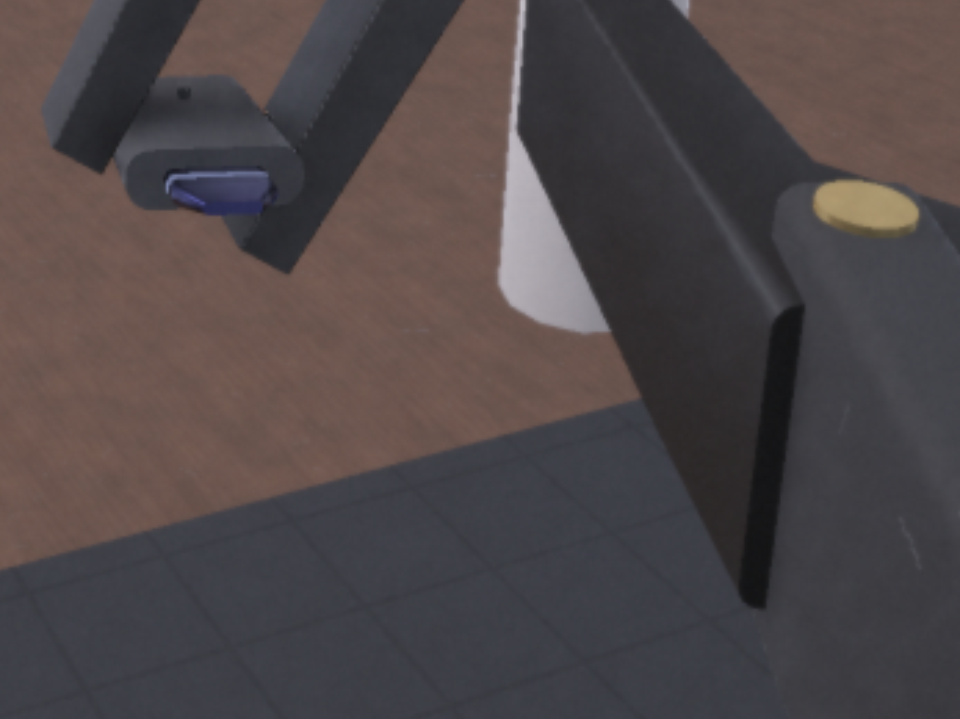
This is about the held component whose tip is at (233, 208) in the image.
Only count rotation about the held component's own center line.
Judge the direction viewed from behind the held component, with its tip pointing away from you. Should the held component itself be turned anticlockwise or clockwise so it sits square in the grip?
Anticlockwise
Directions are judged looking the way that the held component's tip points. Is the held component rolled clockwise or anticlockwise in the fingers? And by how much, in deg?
30° clockwise
